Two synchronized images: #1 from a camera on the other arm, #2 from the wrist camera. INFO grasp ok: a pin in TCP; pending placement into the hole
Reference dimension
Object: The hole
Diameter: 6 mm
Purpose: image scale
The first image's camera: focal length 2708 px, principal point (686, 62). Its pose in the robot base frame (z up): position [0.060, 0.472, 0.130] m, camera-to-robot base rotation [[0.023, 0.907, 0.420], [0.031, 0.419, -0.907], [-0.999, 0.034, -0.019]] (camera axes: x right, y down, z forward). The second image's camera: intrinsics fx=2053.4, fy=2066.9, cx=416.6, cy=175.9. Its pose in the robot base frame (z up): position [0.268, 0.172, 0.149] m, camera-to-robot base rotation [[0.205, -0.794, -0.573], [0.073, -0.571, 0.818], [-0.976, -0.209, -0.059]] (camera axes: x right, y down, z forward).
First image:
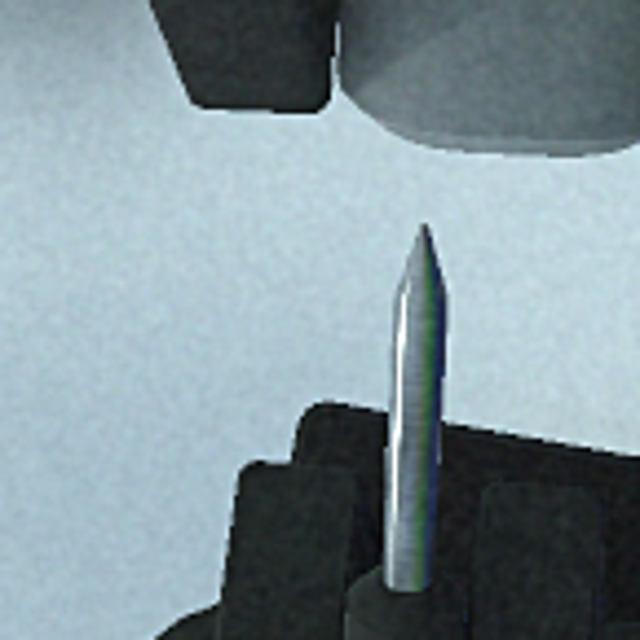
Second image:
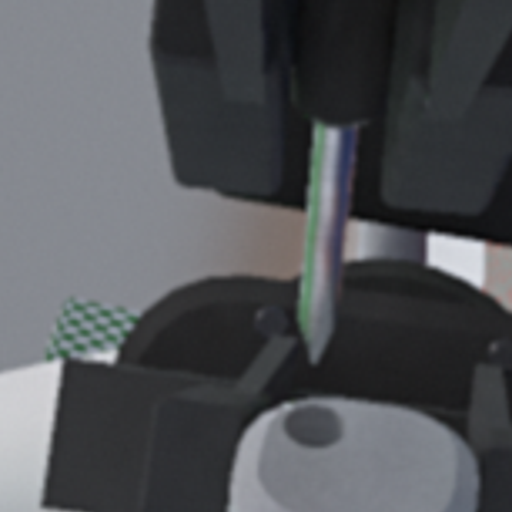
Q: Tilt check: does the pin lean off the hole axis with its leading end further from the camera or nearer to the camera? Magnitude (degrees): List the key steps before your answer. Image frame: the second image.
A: If it were straight, the pin would be seen about 49° from end-on
It's seen about 49° from end-on
Its rear end leans 49 - 49 = 0°
Answer: 0°
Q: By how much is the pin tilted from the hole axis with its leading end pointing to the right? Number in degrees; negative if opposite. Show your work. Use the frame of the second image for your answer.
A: Leading end at (314, 361)
30 mm back along its center line: (339, 91)
If it were straight, that would be at (341, 91)
The difference has a component of 1.4 px to the left
At about 11.79 px/mm, that's 1.4 / 11.79 = 0.1 mm
Its rear end leans asin(0.1 / 30) = 0° that way
Answer: 0
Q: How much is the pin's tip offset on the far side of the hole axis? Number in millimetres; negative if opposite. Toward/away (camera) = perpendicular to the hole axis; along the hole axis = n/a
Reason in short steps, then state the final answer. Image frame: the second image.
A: The second image: leading end at (314, 361), hole at (314, 426)
The first image: leading end at (424, 225), hole at (441, 121)
Let g be the gap along the axis, d the offset away from the second image's camera, and s the offset to the right in the second image
s ≈ -0.7 mm
In the second image it looks 5.9 mm out along the axis: 0.74 g + 0.67 d = 5.9
In the first image it looks 6.8 mm out along the axis: 0.9 g + 0.44 d + 0.03 s = 6.8
Solving: g = 7.1 mm, d = 0.9 mm
Answer: 0.9
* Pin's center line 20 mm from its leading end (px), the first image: (412, 485)
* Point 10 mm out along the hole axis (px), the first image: (434, 258)
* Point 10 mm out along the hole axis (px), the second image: (323, 345)
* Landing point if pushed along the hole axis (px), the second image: (308, 418)
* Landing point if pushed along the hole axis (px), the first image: (428, 127)
